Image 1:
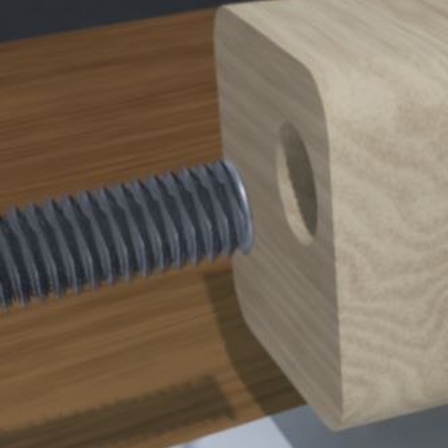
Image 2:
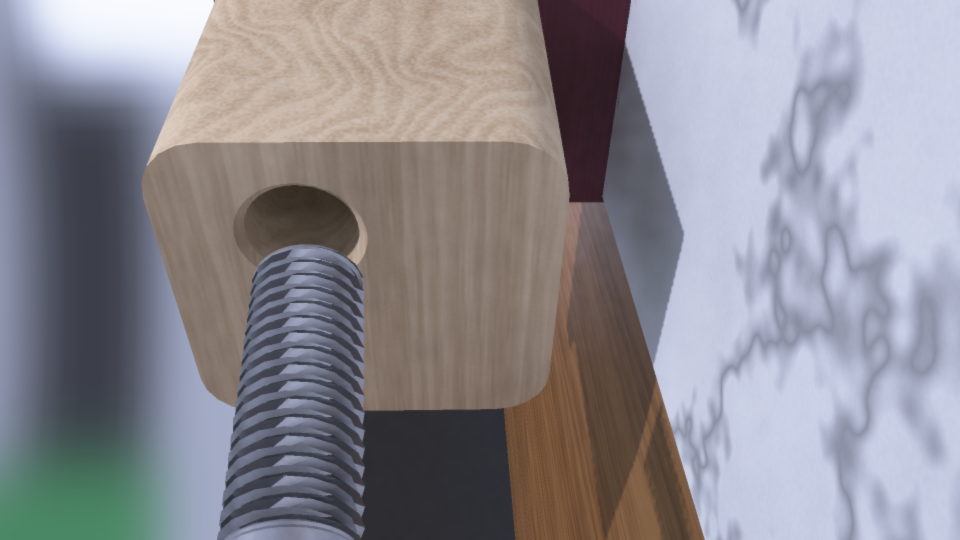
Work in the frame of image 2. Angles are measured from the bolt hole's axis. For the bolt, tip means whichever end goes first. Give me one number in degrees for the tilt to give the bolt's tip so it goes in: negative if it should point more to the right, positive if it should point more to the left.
-4°
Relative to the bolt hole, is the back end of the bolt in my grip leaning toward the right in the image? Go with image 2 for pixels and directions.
Yes
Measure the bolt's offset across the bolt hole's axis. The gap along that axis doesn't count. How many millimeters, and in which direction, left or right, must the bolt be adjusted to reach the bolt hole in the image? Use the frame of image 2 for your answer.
2.8 mm, left
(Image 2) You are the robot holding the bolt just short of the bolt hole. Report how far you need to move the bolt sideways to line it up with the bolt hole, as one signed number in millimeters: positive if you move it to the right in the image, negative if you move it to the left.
-2.8 mm
